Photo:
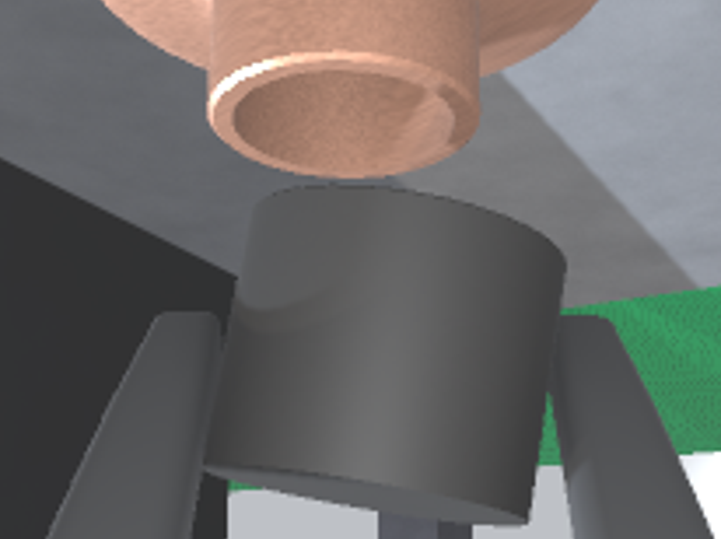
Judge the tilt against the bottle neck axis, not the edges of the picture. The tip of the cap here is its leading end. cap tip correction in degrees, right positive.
-9

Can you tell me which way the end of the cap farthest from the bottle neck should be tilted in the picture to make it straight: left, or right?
Right

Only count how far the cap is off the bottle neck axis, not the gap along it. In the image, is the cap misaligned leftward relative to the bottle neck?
No

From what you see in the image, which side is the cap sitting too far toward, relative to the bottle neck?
The right

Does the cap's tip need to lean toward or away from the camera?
It needs to lean away from the camera.

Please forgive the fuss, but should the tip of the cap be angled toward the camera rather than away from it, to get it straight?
No

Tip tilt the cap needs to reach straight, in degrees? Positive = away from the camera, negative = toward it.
+4°
